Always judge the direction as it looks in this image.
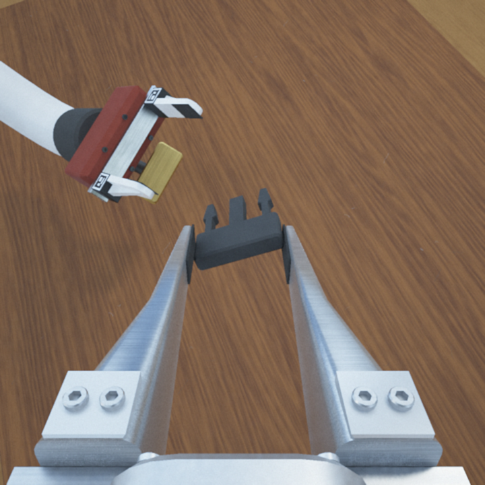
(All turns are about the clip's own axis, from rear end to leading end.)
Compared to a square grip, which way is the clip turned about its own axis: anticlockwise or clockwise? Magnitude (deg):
Anticlockwise, 19°
